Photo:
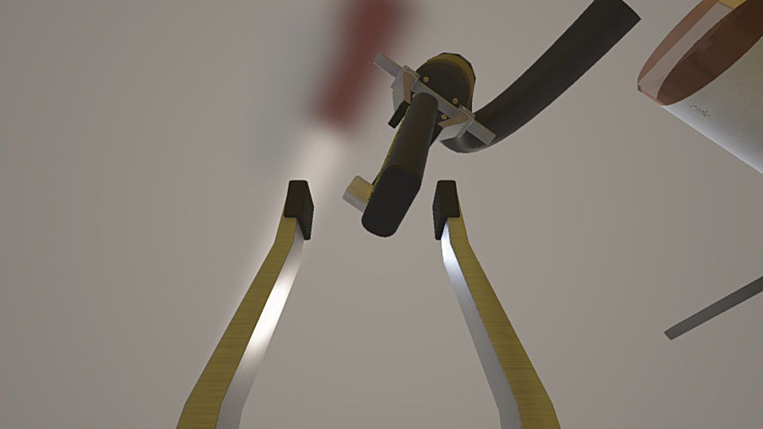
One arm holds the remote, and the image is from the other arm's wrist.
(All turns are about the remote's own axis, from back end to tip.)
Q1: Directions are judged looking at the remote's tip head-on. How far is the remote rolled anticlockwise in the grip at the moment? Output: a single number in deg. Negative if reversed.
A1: +8
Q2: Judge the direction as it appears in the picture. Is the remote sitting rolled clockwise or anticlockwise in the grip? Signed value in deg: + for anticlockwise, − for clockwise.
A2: +8
